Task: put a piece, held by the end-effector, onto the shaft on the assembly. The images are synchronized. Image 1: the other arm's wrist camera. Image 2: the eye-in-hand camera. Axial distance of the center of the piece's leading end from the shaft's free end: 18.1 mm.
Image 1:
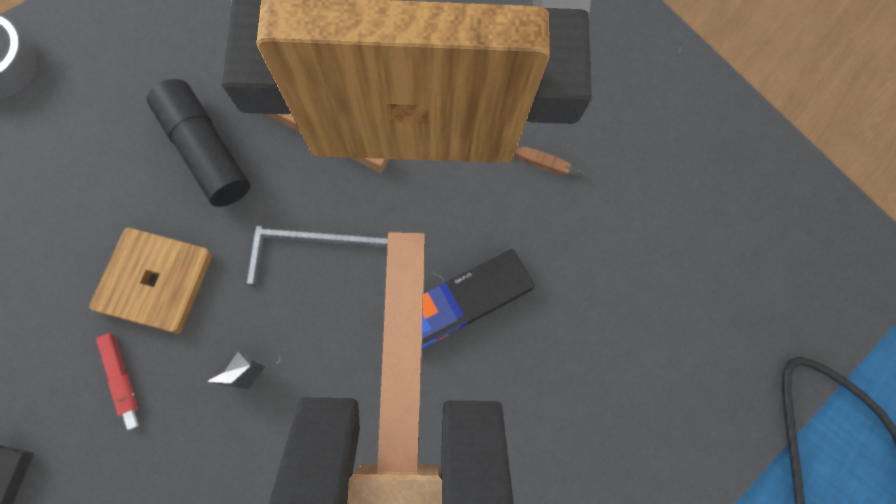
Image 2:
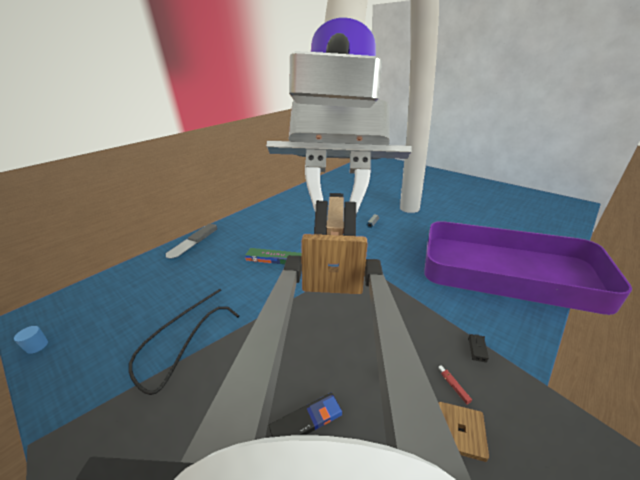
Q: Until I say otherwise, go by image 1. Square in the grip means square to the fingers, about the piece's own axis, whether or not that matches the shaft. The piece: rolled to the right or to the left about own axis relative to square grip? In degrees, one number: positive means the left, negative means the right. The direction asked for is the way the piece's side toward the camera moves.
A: 0
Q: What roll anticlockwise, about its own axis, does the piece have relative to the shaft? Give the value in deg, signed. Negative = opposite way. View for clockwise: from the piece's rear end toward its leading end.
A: 0
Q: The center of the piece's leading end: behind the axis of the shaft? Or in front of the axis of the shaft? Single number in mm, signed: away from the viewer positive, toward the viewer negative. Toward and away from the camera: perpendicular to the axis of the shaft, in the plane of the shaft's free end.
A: -11.0
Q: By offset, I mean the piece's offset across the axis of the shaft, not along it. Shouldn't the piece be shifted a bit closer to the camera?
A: No
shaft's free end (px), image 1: x=407, y=237
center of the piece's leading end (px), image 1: x=408, y=114
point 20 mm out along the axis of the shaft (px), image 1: x=411, y=132
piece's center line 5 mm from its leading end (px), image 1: x=409, y=86
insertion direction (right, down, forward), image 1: [-0.02, 0.97, -0.23]
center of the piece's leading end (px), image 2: x=333, y=262
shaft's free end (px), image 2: x=333, y=260
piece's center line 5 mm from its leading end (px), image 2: x=333, y=266
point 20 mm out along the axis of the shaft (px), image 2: x=332, y=277
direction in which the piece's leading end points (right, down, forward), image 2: [0.05, -0.48, 0.88]
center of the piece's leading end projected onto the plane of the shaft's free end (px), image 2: x=334, y=247
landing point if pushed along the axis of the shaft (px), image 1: x=404, y=219
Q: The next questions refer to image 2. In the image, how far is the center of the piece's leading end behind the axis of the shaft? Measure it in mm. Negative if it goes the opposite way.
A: -11.0
